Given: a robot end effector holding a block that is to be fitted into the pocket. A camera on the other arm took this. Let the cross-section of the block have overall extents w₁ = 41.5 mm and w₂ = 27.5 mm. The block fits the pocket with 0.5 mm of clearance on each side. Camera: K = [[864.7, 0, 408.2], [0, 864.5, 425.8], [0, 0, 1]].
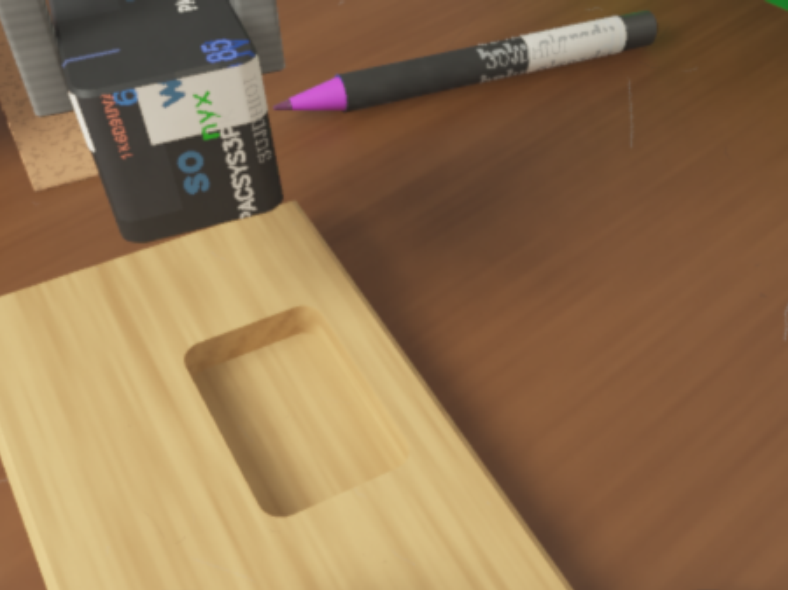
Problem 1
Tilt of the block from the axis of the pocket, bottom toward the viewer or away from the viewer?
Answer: toward
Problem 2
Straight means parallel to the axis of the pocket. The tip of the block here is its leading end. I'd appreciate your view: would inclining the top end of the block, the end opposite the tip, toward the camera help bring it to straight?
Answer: Yes
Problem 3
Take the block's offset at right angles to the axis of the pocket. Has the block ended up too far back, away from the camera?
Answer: Yes
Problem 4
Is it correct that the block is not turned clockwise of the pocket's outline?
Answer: No
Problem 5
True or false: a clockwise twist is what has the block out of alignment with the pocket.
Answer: True
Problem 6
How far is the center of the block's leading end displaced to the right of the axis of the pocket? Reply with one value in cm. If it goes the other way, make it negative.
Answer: -1.2
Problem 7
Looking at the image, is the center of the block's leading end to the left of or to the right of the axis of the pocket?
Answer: left
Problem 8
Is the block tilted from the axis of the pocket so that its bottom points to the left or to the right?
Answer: right
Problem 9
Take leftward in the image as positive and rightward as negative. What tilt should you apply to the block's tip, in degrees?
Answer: 3.7°
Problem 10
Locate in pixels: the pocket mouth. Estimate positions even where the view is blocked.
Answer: (293, 402)
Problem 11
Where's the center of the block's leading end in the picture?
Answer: (185, 166)
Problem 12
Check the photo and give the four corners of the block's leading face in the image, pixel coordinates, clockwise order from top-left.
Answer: (99, 128), (232, 98), (284, 208), (128, 247)
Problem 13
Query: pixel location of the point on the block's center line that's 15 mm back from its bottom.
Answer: (163, 86)
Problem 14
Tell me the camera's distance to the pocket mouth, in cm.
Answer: 15.9 cm
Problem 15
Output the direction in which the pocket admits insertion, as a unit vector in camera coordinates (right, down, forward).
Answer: [-0.04, 0.57, 0.82]
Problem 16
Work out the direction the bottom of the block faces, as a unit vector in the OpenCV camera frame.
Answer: [0.05, 0.66, 0.75]
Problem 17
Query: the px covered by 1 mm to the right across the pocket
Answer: 5.5
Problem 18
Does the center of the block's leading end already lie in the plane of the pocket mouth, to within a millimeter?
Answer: no
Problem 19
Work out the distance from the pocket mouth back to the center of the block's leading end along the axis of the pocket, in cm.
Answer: 2.6
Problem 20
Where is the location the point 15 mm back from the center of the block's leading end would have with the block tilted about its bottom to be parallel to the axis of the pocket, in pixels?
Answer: (170, 91)
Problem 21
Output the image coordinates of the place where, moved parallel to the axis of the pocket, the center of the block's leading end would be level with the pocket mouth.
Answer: (207, 270)
